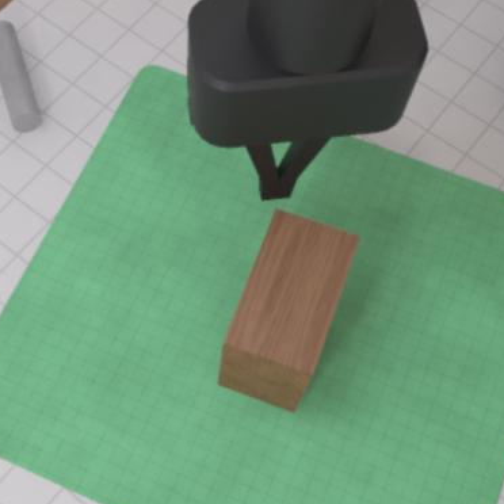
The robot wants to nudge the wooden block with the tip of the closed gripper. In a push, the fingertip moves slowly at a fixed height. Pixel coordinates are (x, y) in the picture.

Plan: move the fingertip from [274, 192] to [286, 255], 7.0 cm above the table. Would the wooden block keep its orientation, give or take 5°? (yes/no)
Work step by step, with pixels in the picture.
In the picture, it goes mostly down.
The center of mass is at [285, 313]. Projected to the push's height, it's at [291, 294].
The push's line passes through the center of mass.
Pushing down, through the center of mass, slides it with almost no turn.
Answer: yes
